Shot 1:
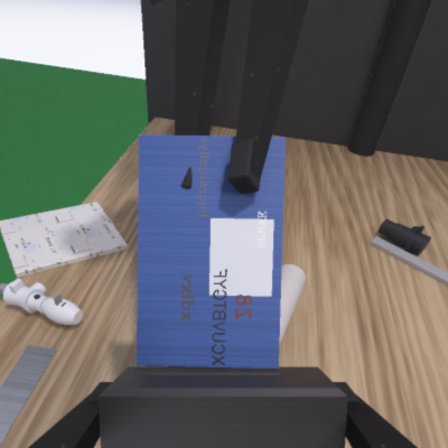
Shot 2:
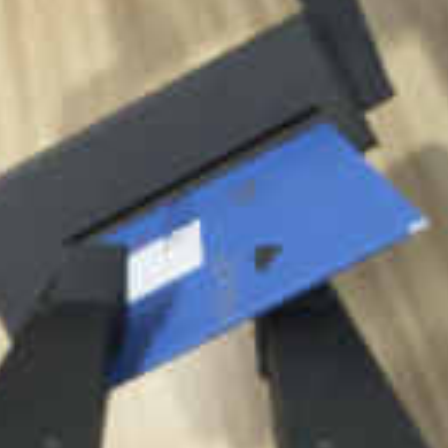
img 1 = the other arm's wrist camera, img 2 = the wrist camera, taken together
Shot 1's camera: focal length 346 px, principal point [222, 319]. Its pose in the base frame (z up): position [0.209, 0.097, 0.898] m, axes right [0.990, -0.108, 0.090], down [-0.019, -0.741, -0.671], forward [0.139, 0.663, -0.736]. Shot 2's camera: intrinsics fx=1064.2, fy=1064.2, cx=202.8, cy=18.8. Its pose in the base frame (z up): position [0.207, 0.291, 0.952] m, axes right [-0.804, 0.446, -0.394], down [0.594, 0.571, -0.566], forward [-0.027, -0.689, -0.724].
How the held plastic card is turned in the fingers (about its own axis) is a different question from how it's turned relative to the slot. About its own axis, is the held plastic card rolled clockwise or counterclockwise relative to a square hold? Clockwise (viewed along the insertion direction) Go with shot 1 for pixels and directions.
counterclockwise
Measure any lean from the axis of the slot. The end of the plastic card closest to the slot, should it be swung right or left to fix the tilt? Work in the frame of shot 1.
It should be swung right.
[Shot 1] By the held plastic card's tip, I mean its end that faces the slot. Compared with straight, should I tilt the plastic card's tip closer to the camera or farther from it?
Farther from the camera.
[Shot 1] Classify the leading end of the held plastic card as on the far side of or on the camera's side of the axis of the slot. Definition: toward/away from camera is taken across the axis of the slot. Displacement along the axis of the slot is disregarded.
far side
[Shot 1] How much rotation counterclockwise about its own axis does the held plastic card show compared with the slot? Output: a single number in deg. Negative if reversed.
-1
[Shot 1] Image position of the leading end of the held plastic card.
[207, 367]
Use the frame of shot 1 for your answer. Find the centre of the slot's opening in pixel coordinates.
[207, 373]
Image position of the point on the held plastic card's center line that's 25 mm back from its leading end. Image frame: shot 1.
[208, 301]
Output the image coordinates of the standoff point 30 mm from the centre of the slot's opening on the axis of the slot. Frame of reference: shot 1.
[207, 293]
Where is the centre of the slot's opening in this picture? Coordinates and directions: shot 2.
[193, 177]
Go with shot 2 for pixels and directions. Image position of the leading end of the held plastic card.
[200, 189]
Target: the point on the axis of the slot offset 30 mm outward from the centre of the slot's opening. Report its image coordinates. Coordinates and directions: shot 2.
[188, 192]
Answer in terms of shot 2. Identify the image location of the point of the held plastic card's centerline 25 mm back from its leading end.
[201, 218]
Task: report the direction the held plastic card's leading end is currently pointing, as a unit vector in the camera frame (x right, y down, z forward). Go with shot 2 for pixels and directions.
[-0.01, -0.03, 1.00]
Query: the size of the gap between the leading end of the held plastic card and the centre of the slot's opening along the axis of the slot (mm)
1.7
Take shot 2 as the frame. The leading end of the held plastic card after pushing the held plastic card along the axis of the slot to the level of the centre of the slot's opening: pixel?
[201, 189]
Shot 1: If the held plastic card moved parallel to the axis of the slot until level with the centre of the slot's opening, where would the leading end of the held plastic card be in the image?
[207, 371]
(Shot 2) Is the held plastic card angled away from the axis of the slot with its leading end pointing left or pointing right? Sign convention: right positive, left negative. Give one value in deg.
-1
